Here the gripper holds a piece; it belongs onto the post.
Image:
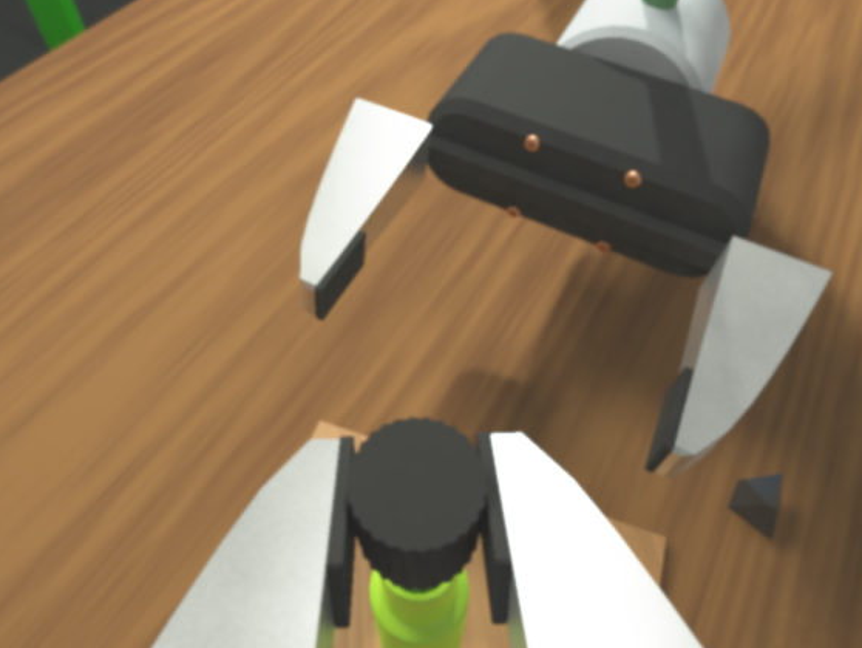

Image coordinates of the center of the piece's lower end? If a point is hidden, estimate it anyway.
(418, 525)
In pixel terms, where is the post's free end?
(418, 558)
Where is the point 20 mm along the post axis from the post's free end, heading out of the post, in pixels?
(417, 522)
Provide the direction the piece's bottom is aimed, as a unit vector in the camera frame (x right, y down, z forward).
[0.03, 0.63, 0.78]
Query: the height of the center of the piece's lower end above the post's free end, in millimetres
21.4 mm
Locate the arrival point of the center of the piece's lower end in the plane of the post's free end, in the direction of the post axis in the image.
(419, 564)
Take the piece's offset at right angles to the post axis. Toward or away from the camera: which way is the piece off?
Toward the camera
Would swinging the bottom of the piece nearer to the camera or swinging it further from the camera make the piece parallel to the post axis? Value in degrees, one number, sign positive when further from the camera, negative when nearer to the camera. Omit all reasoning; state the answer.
0
